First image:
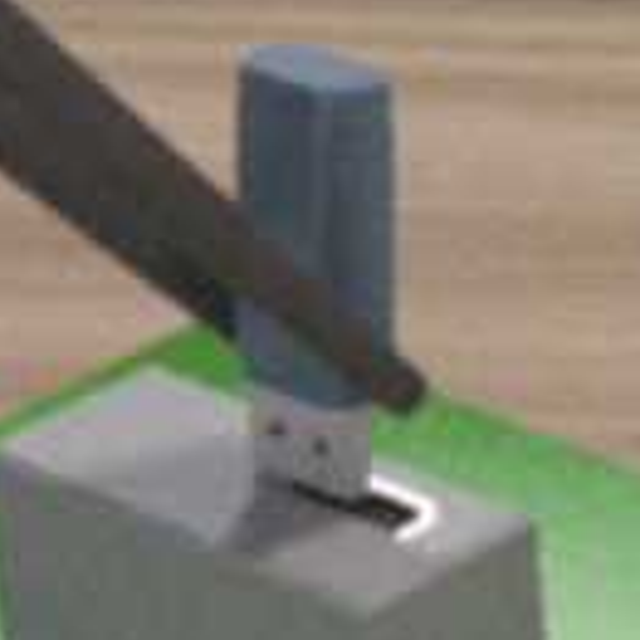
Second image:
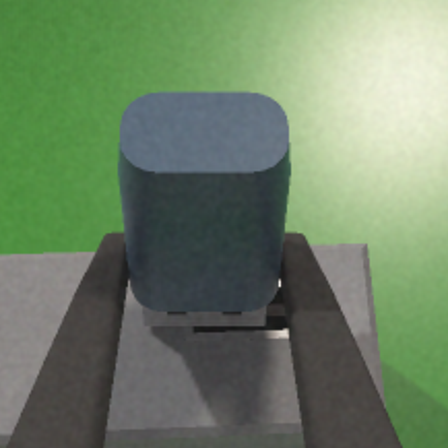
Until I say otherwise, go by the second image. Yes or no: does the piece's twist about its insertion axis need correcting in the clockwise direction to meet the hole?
No
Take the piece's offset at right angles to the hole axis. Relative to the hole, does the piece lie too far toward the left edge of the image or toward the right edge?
It lies too far toward the left edge.
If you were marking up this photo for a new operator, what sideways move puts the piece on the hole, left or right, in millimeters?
Right, 5.7 mm
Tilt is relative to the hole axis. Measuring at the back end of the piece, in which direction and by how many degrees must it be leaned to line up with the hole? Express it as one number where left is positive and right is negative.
-5°
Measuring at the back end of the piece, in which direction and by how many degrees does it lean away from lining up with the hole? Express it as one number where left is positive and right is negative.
+5°
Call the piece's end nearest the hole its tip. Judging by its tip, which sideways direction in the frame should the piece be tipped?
Left
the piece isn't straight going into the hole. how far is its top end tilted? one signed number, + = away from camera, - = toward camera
+7°
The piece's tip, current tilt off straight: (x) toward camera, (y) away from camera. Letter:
x
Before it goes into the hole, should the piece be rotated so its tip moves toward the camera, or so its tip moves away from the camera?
It should be rotated so its tip moves away from the camera.
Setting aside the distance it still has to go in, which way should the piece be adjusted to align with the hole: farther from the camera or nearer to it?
Farther
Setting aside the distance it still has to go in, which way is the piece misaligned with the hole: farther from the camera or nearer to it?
Nearer
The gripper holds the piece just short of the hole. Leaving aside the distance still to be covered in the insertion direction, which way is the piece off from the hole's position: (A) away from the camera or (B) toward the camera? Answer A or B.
B
